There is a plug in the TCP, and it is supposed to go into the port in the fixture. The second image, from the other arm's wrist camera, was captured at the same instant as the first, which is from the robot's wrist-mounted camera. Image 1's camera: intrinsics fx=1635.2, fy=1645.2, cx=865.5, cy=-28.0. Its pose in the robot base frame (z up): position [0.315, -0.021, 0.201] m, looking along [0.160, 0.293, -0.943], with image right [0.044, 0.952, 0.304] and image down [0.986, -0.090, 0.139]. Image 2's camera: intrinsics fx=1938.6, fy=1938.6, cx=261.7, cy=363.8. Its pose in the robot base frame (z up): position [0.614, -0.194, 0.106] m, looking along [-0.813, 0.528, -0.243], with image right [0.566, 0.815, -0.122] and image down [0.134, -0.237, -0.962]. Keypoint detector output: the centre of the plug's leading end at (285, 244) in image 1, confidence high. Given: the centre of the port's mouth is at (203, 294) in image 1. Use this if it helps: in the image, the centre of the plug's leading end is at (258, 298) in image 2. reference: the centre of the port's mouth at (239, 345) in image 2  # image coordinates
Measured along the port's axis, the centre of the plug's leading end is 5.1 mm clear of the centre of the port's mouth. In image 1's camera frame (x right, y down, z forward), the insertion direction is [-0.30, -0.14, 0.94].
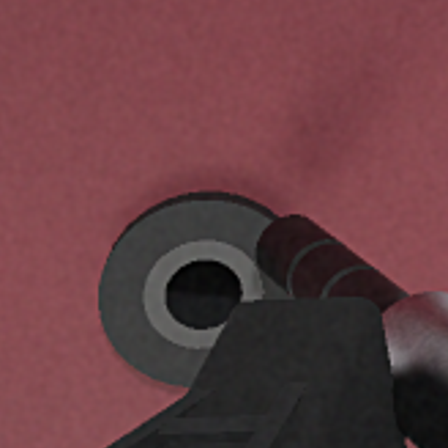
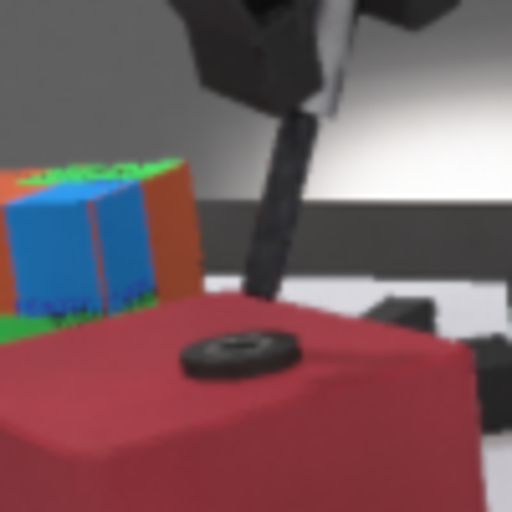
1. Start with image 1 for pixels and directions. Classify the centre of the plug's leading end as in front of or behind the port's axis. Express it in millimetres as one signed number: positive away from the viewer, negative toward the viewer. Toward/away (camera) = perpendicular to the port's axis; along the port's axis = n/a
-7.3
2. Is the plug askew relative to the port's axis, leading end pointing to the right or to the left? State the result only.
left
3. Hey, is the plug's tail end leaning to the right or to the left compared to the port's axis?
right
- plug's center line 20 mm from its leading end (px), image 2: (287, 174)
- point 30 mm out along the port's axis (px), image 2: (214, 153)
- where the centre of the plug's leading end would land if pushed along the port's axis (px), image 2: (262, 329)
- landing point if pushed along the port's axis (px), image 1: (287, 228)
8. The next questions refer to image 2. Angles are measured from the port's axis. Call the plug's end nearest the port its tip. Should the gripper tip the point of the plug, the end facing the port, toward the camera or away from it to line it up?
Away from it
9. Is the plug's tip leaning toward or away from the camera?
It's leaning toward the camera.
